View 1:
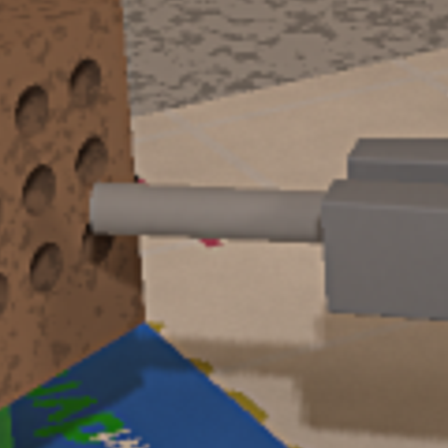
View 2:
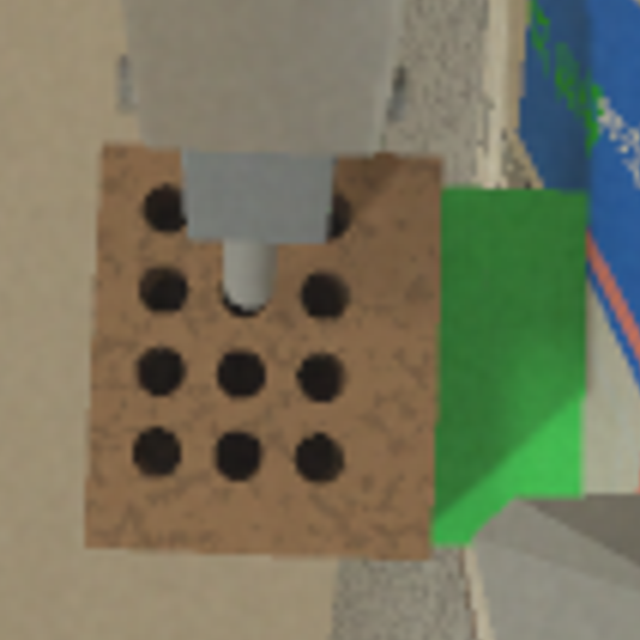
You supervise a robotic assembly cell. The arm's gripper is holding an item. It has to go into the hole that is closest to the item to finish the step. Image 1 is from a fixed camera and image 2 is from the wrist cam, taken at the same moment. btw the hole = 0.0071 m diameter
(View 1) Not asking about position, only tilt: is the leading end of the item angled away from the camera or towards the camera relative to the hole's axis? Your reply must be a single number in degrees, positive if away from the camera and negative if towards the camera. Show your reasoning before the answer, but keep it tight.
If it were straight, the item would be seen about 53° from end-on
It's seen about 73° from end-on
Its rear end leans 73 - 53 = 20° away from the camera, so its leading end points towards the camera
Answer: -20

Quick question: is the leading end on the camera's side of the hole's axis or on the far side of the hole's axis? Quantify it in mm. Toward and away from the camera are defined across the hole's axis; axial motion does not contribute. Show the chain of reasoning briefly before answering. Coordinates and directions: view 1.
Leading end at (97, 207), hole at (39, 190)
Gap along the axis ≈ 9.6 mm
Pushed straight in, it lands at (41, 194)
Its miss has a component of 2.9 px away from the camera
Scale that way ≈ 4.57 px/mm
Offset = 2.9 / 4.57 = 0.6 mm
Answer: far side, 0.6 mm

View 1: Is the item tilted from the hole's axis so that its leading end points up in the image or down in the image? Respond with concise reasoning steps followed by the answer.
Leading end at (97, 207)
20 mm back along its center line: (243, 214)
If it were straight, that would be at (219, 236)
The difference has a component of 27.4 px up in the image
At about 7.72 px/mm, that's 27.4 / 7.72 = 3.5 mm
Its rear end leans asin(3.5 / 20) = 10° that way, so its leading end points down in the image
Answer: down

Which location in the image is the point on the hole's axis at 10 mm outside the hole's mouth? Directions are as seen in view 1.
(97, 204)

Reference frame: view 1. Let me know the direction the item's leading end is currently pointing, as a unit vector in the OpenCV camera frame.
[-0.96, -0.06, 0.27]

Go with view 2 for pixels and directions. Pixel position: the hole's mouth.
(244, 292)

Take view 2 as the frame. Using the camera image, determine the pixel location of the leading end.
(250, 284)

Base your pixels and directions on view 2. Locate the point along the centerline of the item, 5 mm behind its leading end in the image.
(250, 267)

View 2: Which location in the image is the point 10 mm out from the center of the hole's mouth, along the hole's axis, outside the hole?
(244, 286)

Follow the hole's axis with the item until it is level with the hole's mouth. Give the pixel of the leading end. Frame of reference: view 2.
(249, 290)

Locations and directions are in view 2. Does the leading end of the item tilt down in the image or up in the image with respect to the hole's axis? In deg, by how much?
down, 21°

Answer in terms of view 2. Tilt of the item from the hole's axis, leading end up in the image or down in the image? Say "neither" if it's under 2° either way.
down
